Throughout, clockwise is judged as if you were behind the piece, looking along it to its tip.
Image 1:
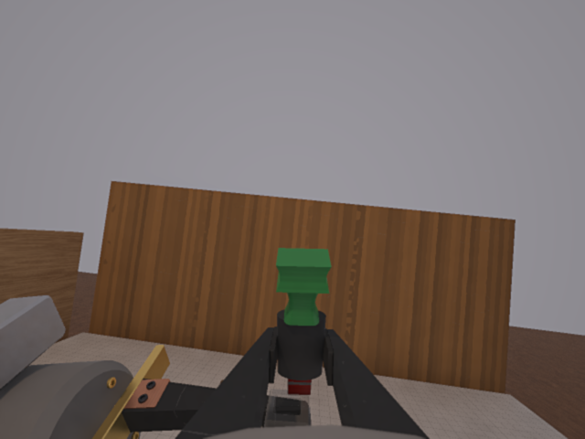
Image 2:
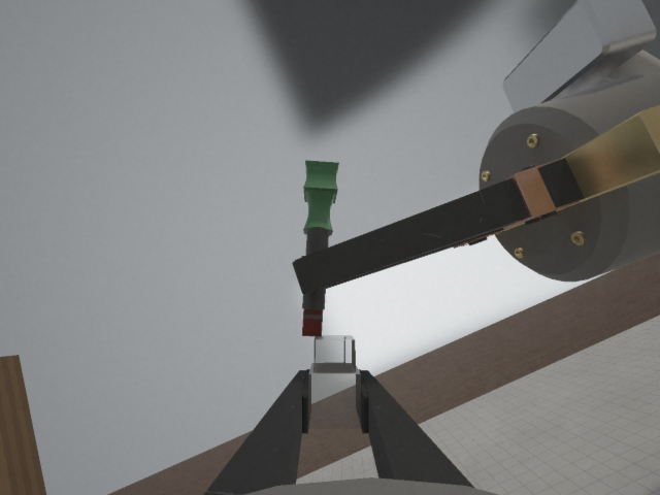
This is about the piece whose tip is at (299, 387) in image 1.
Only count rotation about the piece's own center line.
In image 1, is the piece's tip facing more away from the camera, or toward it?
away
